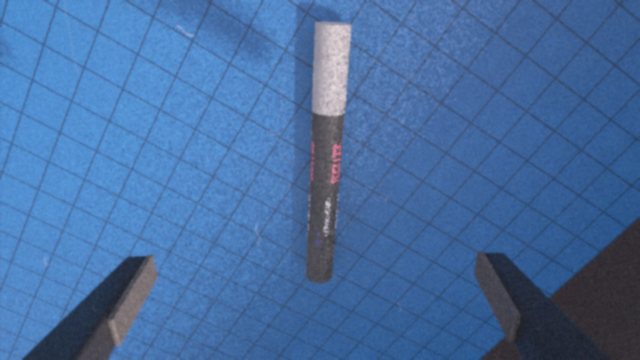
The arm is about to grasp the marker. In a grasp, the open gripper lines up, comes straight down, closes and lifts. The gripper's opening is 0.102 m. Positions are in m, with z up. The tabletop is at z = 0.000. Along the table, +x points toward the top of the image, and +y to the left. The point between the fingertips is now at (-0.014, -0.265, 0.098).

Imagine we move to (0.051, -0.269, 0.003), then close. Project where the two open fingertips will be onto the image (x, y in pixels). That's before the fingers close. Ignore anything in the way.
(214, 23) and (437, 20)

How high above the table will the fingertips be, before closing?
0.003 m

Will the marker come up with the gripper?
Yes.
